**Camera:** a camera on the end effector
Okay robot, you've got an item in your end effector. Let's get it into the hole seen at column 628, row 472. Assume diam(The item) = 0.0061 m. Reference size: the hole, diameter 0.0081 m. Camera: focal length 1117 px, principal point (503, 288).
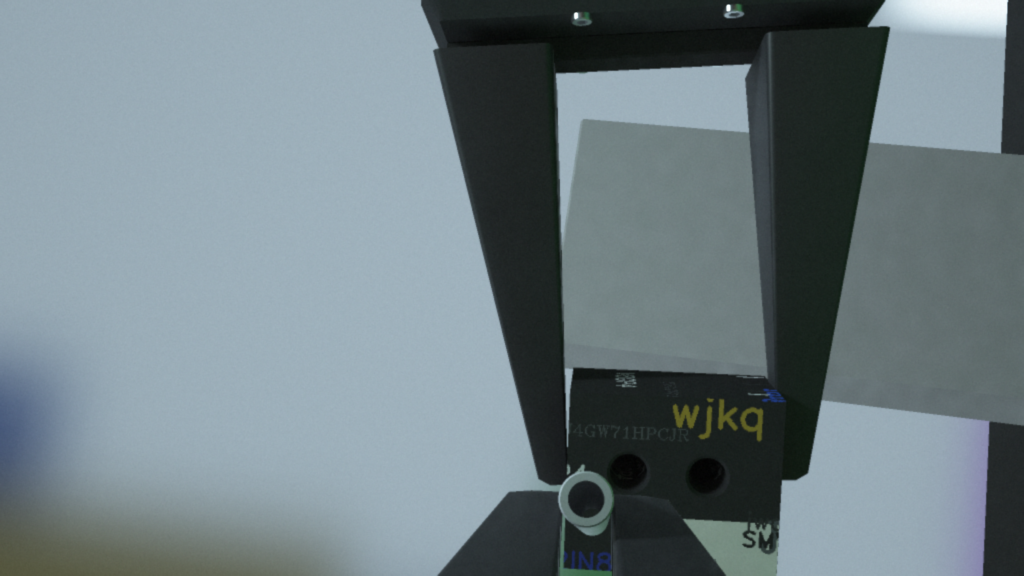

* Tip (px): (592, 519)
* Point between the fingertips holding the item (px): (587, 506)
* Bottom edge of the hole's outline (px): (628, 490)
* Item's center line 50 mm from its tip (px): (589, 511)
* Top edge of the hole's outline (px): (628, 454)
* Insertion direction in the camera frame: [0.09, -0.10, 0.99]
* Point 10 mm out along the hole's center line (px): (629, 485)
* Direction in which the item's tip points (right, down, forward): [0.08, 0.22, 0.97]
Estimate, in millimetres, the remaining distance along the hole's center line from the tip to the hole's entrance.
Unclear from nearly end-on: about 11 to 36 mm. A look from the side would help.
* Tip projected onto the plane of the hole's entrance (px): (593, 477)
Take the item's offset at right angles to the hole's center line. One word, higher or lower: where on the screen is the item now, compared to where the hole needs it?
lower
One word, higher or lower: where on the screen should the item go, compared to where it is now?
higher
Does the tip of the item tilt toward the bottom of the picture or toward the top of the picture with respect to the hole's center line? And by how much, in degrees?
Down, 18°
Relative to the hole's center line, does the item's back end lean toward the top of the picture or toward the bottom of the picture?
Up
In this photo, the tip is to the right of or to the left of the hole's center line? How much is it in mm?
Left, 8 mm
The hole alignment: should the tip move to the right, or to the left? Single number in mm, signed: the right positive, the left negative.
8
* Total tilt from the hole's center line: 18°
